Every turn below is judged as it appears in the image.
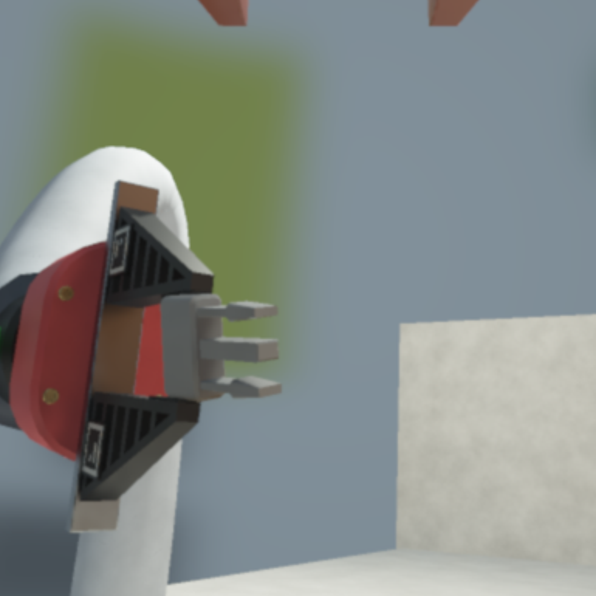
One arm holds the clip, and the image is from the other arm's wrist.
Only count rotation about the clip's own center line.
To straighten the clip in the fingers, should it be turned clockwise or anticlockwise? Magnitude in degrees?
12° clockwise

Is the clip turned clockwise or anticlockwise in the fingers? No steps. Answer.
anticlockwise
